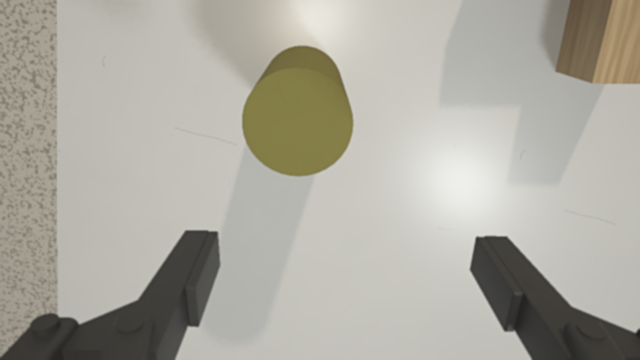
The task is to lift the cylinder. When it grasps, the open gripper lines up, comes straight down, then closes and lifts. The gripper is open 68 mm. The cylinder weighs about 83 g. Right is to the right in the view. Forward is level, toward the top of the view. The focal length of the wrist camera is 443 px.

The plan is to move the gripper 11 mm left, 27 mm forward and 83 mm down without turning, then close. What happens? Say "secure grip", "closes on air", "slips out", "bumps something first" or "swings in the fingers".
secure grip
